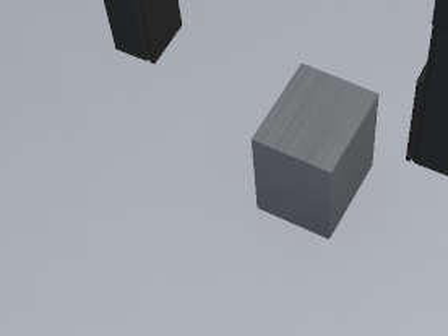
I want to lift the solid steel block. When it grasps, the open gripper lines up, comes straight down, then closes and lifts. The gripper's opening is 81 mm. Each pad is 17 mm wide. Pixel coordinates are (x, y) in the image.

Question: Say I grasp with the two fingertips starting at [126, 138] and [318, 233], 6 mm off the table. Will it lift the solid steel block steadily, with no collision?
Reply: No.
